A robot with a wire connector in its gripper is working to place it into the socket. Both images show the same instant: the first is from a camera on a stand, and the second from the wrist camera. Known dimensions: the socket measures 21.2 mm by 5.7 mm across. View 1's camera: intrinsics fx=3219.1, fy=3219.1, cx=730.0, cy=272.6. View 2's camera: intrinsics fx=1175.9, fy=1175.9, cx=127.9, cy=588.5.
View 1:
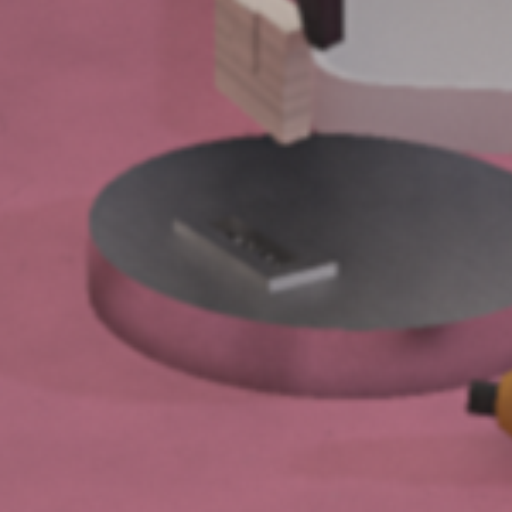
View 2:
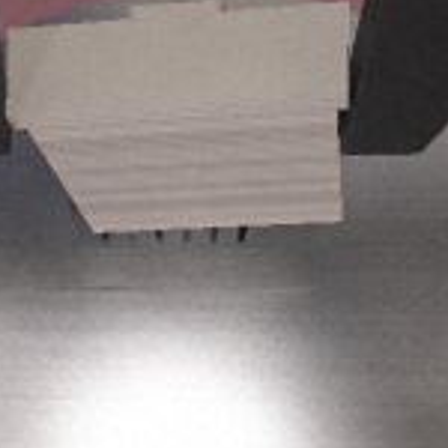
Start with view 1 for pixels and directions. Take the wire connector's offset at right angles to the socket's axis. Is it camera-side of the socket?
No.

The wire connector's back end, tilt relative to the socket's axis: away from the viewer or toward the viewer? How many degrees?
toward, 12 deg

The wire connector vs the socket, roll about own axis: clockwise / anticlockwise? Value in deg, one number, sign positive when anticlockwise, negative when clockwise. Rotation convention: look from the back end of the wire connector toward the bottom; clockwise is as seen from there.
0
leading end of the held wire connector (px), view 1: (261, 111)
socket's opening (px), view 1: (254, 241)
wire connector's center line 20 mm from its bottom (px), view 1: (262, 13)
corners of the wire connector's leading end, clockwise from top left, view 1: (214, 87), (240, 78), (309, 135), (283, 145)
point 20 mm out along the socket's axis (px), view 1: (258, 135)
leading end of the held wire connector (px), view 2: (216, 196)
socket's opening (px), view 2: (173, 219)
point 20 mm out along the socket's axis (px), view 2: (173, 168)
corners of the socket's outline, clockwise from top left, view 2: (70, 190), (276, 191), (275, 248), (70, 247)
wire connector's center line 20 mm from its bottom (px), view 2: (180, 84)
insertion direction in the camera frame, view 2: [0.04, -0.09, 1.00]
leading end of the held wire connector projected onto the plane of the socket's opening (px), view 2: (208, 248)
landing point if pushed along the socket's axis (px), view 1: (257, 230)
